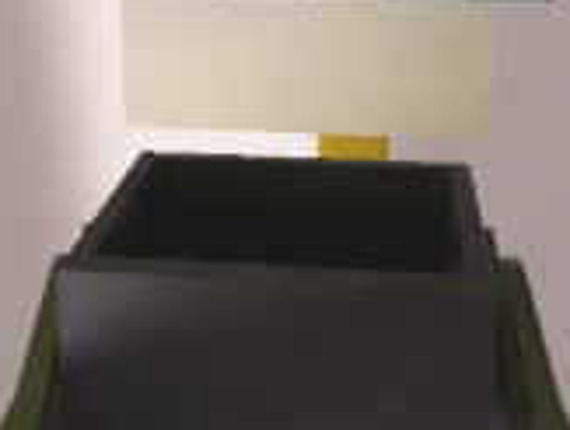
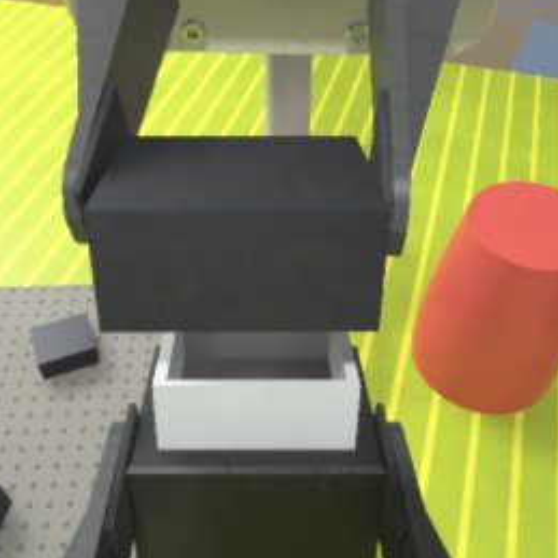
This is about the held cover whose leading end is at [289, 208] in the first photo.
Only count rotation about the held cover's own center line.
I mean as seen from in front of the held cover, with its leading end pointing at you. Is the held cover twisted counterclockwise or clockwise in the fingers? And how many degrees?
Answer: Clockwise, 5.5°
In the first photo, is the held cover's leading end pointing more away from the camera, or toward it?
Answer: Toward
